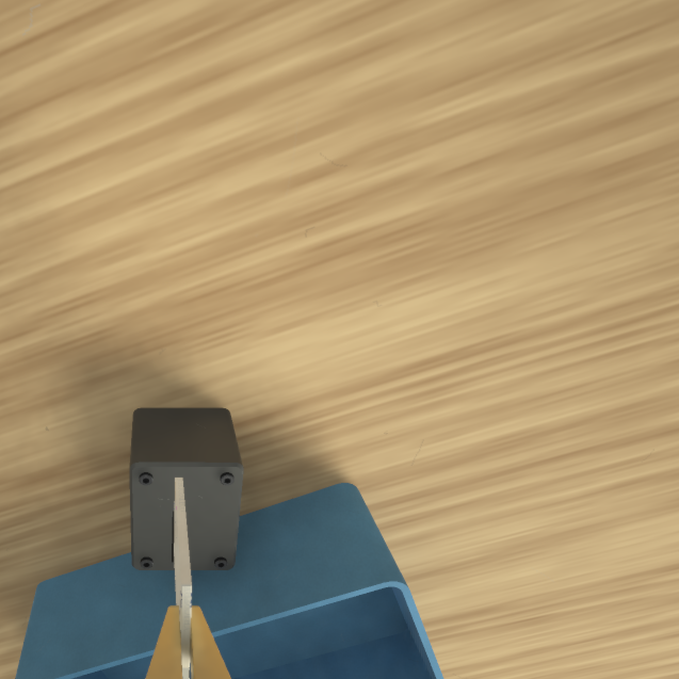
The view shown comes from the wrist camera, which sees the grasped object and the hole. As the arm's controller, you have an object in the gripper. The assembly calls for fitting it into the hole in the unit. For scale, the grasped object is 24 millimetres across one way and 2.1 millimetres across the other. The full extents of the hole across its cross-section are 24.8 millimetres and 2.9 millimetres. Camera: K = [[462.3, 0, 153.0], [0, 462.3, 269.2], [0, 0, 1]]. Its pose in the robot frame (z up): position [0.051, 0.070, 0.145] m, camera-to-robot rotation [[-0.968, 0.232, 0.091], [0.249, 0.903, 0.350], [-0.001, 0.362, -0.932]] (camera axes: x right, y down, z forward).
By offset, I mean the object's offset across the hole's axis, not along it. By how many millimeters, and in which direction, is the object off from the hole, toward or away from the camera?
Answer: 38 mm toward the camera

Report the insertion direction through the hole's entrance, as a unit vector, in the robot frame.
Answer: [0.00, 0.00, -1.00]

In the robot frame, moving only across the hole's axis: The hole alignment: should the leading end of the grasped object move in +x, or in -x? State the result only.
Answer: +x

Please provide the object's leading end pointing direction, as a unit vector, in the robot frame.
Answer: [0.03, 0.14, -0.99]

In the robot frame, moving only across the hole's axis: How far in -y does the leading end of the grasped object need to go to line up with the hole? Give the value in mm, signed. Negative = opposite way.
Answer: -37

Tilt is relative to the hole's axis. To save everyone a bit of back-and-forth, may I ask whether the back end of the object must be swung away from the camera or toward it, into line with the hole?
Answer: Away

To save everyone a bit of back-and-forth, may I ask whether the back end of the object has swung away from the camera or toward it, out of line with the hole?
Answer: Toward

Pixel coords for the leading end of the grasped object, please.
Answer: [178, 515]

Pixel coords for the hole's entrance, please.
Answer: [176, 537]

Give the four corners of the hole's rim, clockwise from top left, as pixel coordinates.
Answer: [172, 510], [181, 510], [179, 562], [171, 562]

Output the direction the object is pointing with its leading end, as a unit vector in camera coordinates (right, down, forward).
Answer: [0.01, -0.23, 0.97]

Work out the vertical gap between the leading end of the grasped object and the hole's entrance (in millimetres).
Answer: 24

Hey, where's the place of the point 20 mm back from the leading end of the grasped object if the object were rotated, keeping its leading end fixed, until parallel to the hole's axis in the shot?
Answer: [182, 590]

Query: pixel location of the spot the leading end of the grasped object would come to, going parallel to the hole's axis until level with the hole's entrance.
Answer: [174, 450]
